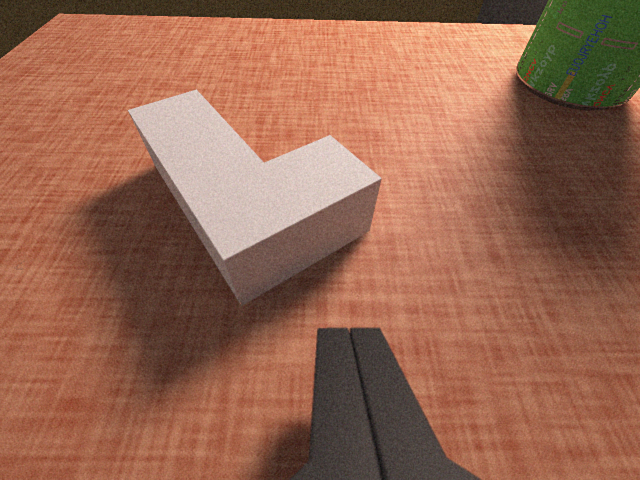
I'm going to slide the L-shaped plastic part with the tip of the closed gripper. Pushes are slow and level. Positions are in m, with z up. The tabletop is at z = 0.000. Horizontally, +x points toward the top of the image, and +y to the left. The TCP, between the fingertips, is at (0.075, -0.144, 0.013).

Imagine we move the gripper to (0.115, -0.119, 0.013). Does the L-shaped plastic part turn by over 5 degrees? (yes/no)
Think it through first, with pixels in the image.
The push goes from (348, 351) to (268, 233).
In the image, it goes mostly up.
The center of mass is at (241, 188).
The push's line passes through the center of mass.
Pushing up, through the center of mass, slides it with almost no turn.
Answer: no
